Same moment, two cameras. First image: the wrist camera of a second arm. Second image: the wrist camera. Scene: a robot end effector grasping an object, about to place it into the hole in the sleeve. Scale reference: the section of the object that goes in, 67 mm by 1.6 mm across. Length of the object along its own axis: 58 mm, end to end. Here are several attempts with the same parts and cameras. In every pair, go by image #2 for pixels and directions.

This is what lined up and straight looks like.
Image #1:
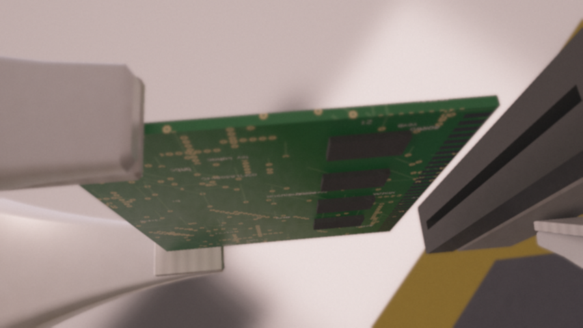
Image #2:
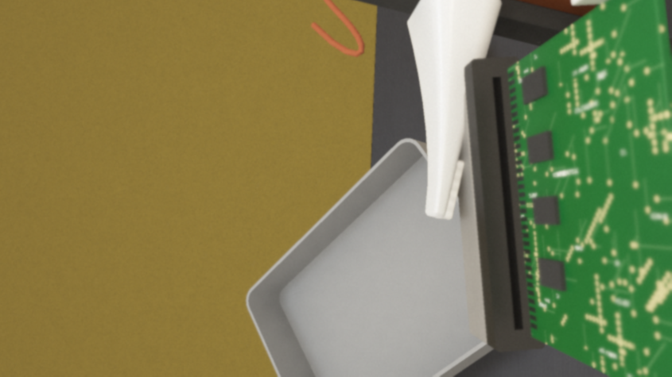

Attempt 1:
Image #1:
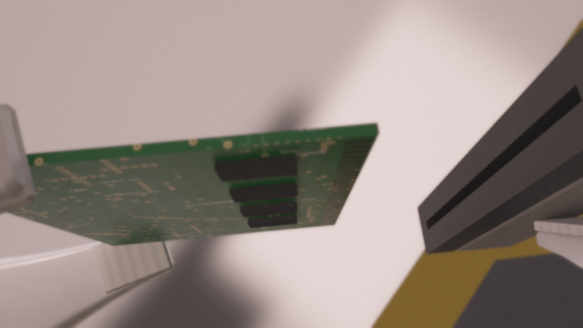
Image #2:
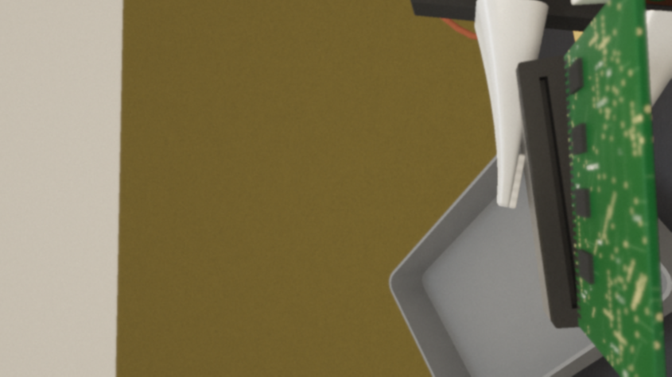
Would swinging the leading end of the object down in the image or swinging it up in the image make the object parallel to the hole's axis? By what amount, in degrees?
down, 1 degree

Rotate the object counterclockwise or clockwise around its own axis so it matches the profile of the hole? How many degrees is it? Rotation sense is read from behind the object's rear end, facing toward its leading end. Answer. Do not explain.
counterclockwise, 5 degrees

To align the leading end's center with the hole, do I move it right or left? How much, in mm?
0 mm

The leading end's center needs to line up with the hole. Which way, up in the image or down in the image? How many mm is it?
0 mm

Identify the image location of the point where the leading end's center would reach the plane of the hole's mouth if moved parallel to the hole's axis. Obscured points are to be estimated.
(558, 191)

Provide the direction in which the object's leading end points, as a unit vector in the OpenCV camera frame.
[0.25, 0.01, 0.97]

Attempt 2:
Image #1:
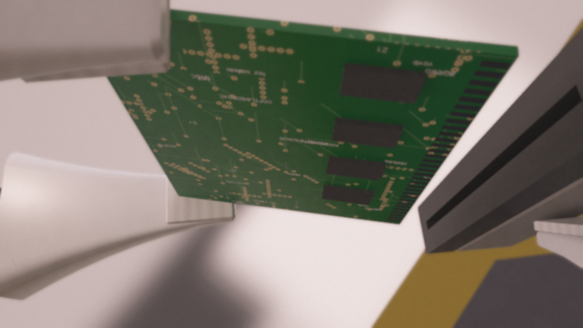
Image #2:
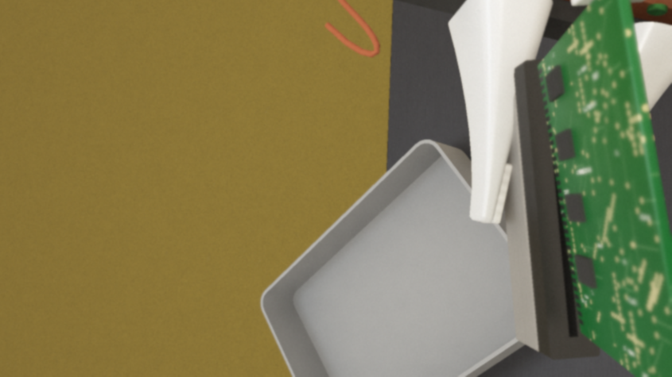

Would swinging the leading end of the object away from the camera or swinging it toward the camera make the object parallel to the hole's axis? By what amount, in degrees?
toward, 13 degrees

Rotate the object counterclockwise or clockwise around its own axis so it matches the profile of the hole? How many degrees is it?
clockwise, 4 degrees

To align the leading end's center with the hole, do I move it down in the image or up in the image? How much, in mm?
down, 2 mm

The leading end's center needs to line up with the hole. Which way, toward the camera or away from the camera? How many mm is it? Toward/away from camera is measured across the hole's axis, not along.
away, 3 mm

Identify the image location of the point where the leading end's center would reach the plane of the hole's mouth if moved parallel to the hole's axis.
(549, 197)

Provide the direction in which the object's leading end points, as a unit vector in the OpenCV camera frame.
[0.19, 0.04, 0.98]
